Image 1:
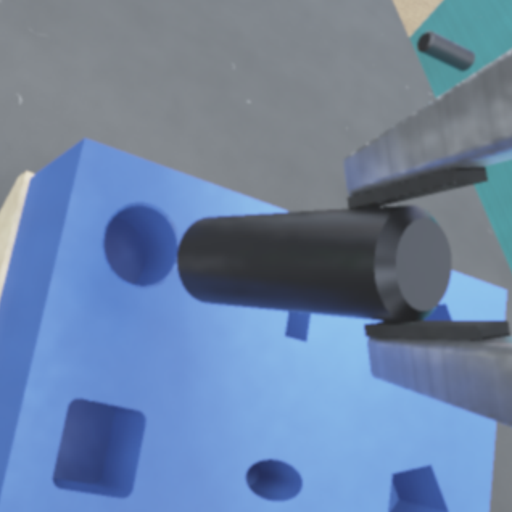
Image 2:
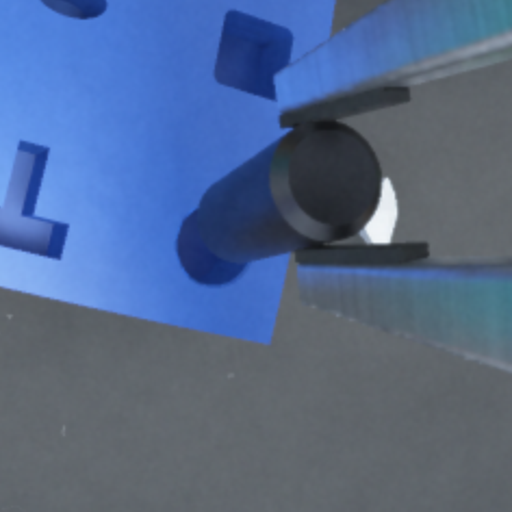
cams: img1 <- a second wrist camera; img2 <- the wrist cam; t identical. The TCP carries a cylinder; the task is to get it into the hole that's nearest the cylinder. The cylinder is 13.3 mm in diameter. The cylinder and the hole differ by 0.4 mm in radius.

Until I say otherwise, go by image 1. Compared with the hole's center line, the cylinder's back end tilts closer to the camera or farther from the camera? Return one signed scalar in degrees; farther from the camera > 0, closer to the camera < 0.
7
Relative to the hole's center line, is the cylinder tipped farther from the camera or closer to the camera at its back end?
farther
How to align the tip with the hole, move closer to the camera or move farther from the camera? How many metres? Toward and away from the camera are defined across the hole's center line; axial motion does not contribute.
0.0021 m closer
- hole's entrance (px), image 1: (142, 245)
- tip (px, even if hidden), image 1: (205, 260)
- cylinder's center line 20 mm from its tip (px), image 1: (301, 261)
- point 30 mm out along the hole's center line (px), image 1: (237, 217)
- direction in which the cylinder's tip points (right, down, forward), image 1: [-0.56, 0.01, 0.83]
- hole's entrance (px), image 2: (216, 244)
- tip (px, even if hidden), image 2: (237, 220)
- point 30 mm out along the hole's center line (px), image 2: (301, 249)
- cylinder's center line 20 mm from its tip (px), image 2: (278, 201)
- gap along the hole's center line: 0.0156 m
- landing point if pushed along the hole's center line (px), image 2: (199, 220)
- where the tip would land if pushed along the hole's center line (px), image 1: (159, 269)
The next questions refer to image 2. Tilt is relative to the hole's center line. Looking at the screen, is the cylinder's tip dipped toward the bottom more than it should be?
Yes
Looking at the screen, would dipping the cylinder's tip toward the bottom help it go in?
No
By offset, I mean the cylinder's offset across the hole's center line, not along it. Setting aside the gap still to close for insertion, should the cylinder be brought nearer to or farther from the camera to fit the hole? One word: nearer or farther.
farther
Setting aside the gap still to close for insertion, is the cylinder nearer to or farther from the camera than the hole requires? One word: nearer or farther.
nearer
